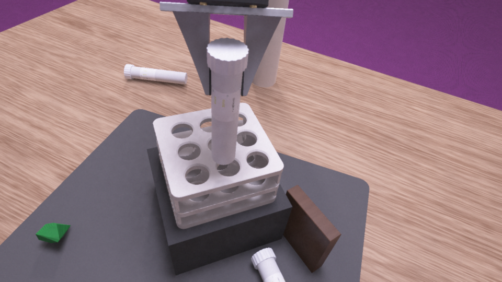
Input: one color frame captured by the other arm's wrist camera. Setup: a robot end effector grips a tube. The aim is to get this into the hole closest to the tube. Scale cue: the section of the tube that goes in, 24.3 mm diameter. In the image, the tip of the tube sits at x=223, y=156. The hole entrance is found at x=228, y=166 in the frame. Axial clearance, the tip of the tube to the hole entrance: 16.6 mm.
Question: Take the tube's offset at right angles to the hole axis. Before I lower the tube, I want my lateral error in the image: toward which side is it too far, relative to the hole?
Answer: The left.
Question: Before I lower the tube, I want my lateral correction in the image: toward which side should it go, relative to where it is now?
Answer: The right.
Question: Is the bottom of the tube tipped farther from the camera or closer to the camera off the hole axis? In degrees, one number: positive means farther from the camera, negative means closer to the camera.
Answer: +2.3
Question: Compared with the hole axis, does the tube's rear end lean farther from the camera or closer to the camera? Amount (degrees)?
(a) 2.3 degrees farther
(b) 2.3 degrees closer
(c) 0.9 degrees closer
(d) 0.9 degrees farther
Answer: b
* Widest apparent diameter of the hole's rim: 23 px
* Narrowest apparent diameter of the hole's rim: 18 px
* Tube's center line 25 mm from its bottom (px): x=224, y=139
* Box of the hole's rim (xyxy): [216, 157, 240, 175]
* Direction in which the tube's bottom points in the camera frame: [-0.09, 0.66, 0.75]
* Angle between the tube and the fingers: 28.3 degrees
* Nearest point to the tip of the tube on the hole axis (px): x=229, y=156
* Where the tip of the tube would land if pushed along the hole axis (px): x=223, y=166
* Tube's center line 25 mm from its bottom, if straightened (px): x=223, y=139
